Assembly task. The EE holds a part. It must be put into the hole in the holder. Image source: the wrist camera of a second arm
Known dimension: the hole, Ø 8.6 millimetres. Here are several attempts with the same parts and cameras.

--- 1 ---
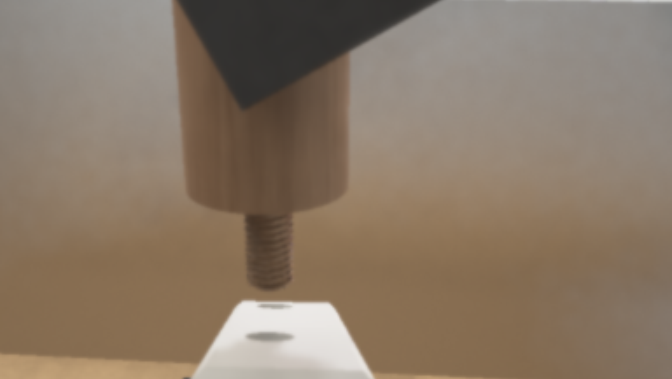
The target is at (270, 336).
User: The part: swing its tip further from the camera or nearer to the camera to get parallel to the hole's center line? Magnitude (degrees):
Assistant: 23° nearer
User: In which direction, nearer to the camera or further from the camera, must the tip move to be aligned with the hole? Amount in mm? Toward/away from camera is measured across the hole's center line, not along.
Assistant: 0 mm
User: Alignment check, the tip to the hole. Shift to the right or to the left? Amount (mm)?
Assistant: 0 mm
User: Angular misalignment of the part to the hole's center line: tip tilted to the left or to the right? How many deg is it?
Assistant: 3° right

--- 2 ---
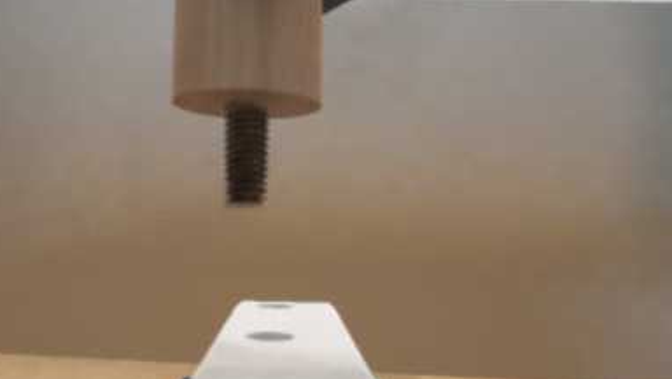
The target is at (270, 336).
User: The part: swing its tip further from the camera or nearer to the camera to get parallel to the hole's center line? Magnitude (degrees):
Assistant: 0°
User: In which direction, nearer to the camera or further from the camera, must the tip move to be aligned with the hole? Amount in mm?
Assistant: 2 mm nearer
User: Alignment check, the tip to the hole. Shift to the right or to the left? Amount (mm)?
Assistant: 5 mm right
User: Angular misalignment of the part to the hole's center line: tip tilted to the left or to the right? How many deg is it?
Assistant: 0°

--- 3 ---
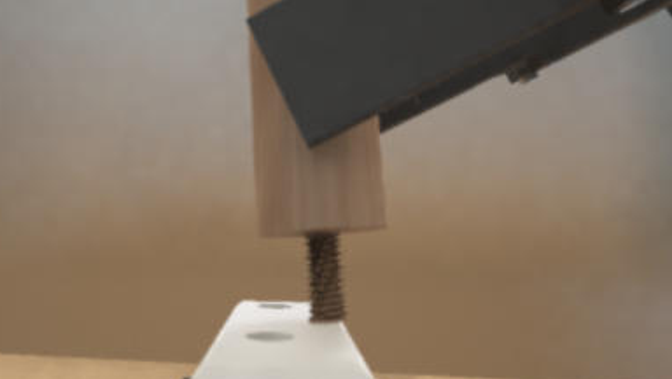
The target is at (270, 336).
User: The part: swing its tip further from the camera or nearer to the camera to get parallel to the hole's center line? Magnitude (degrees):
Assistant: 4° further
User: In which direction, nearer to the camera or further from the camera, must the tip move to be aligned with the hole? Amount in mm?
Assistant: 14 mm nearer
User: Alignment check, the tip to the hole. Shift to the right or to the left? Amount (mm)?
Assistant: 10 mm left
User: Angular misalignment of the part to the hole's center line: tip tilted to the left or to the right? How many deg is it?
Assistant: 5° right

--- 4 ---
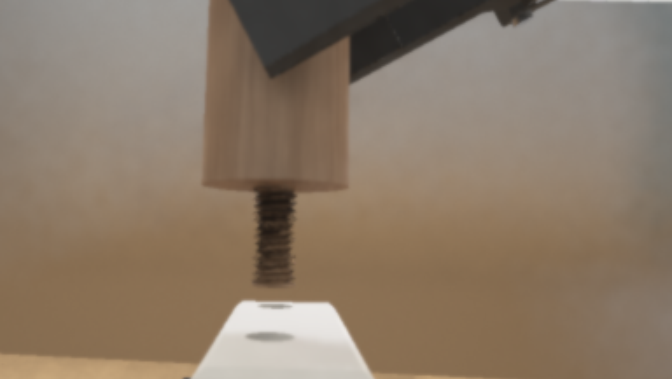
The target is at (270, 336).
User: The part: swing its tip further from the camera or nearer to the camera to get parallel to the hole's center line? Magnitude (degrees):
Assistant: 2° further
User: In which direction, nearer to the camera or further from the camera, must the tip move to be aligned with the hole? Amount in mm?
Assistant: 3 mm nearer
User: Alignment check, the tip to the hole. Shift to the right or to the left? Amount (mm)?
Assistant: 0 mm
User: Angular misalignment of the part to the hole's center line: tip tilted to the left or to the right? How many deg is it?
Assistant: 0°
